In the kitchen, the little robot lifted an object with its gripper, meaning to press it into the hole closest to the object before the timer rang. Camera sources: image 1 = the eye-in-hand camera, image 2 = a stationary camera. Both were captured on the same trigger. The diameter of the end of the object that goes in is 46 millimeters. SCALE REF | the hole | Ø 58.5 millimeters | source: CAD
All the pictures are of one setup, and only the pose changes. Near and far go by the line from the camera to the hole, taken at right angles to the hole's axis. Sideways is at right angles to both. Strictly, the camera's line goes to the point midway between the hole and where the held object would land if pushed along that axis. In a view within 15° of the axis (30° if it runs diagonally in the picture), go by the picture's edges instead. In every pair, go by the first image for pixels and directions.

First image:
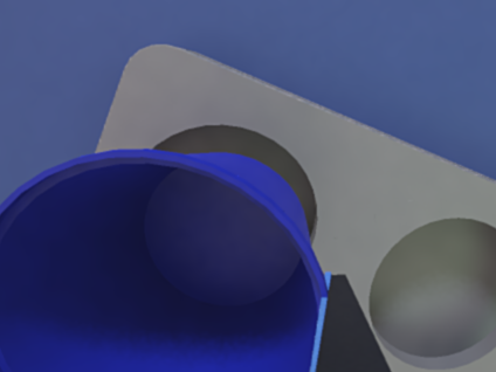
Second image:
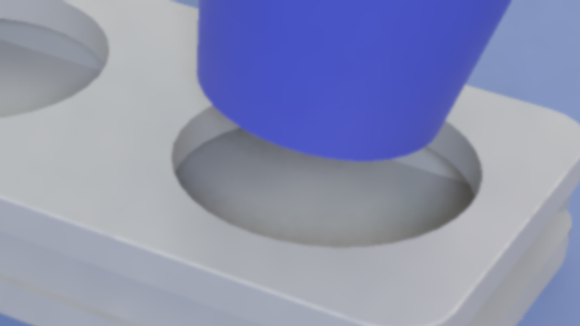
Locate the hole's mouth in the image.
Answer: (222, 219)

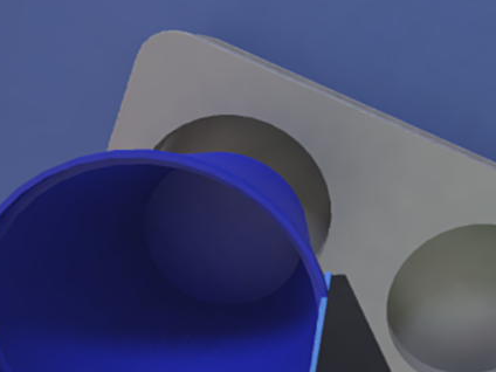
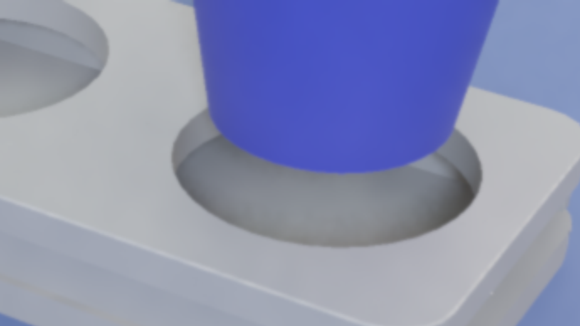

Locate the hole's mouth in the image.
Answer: (233, 212)
